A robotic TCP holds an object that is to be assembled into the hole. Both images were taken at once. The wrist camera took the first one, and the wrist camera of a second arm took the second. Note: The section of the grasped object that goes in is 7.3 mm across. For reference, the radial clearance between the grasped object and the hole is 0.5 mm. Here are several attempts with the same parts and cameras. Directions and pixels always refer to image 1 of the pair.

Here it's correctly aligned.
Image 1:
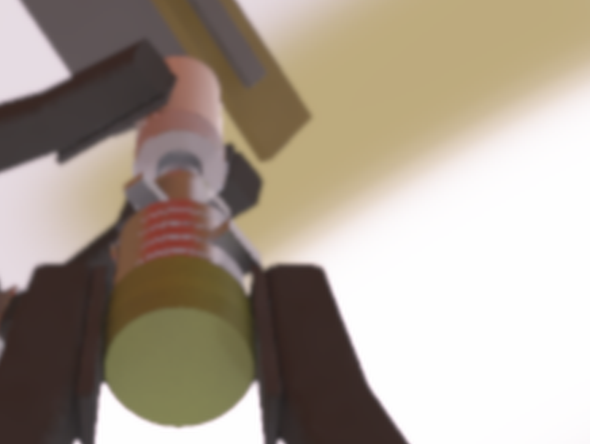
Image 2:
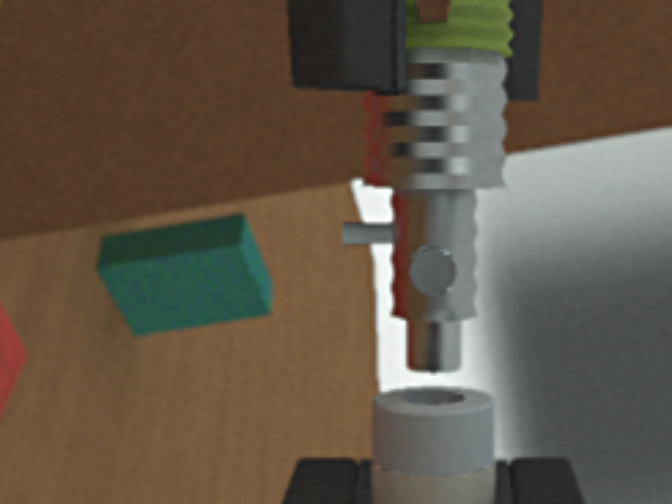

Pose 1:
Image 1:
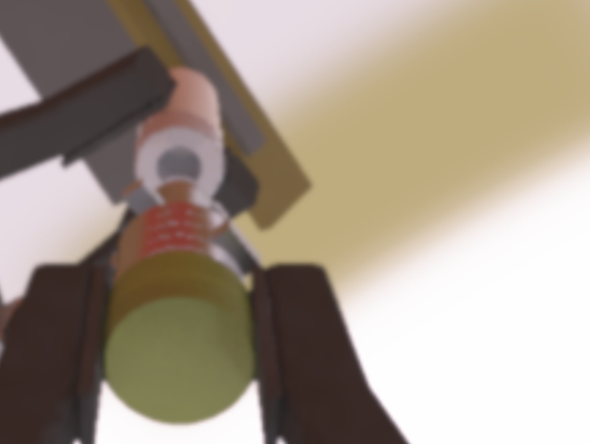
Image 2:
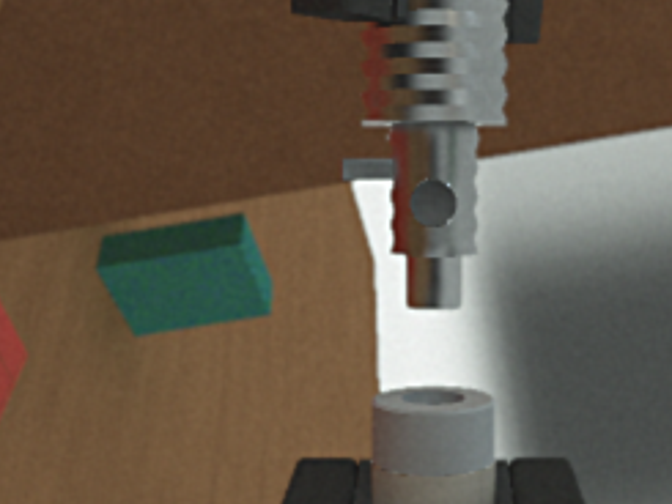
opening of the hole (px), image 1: (179, 167)
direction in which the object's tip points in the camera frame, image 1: [0.01, -0.31, 0.95]
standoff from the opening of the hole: 11.7 mm

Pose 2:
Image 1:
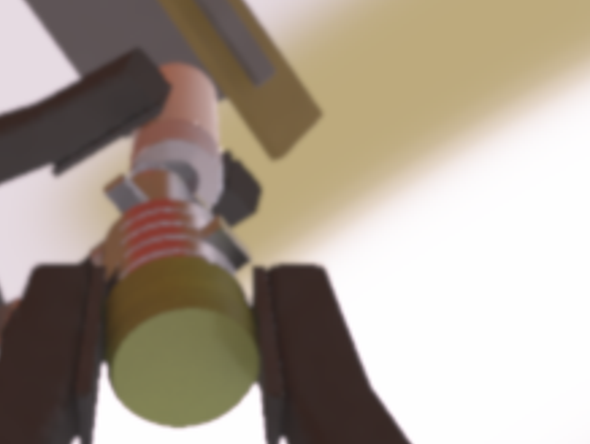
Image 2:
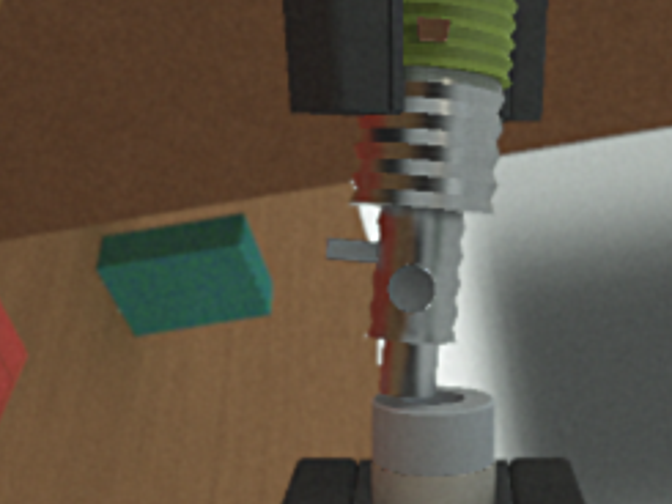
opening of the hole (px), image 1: (175, 181)
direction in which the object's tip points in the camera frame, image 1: [-0.11, -0.38, 0.92]
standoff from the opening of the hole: 1.1 mm

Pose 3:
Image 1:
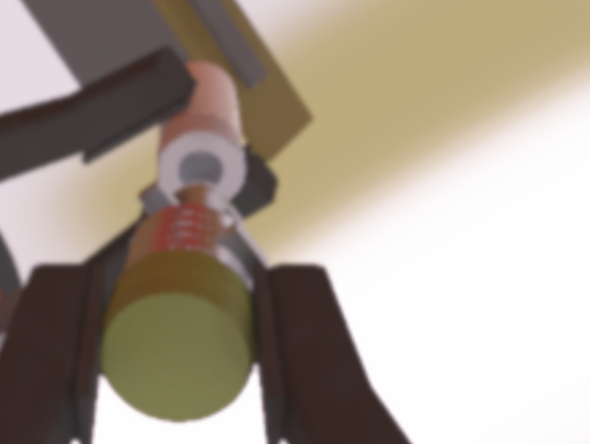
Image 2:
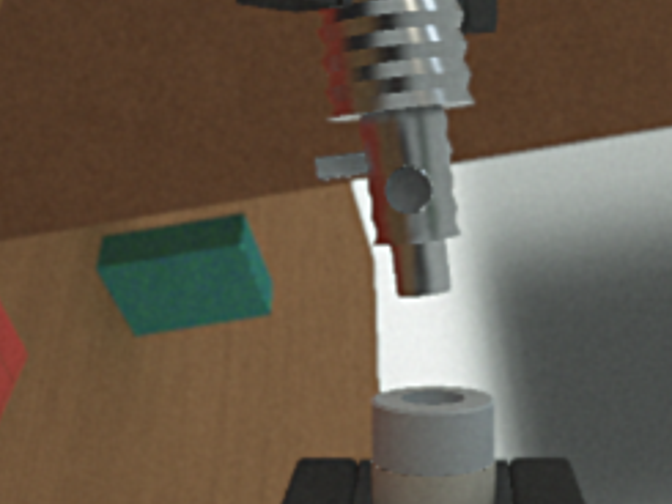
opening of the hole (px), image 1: (200, 170)
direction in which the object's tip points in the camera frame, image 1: [0.09, -0.28, 0.95]
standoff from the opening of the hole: 13.4 mm

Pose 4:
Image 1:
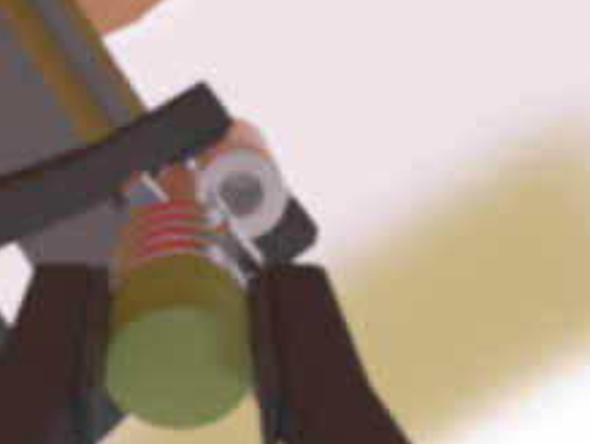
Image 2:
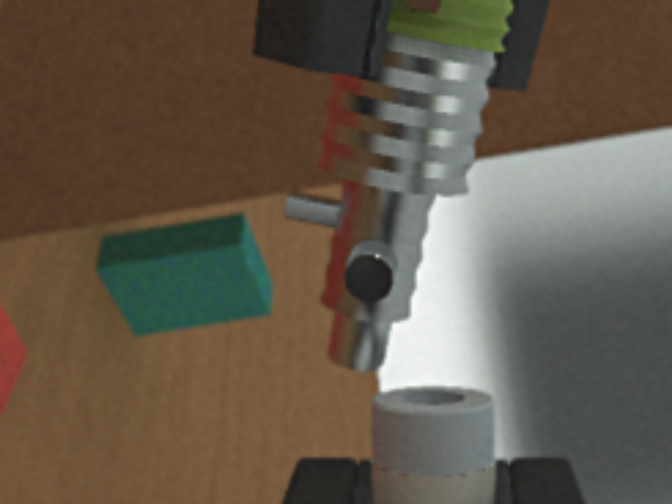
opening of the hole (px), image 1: (241, 194)
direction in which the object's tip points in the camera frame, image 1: [0.01, -0.37, 0.93]
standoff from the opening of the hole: 6.1 mm
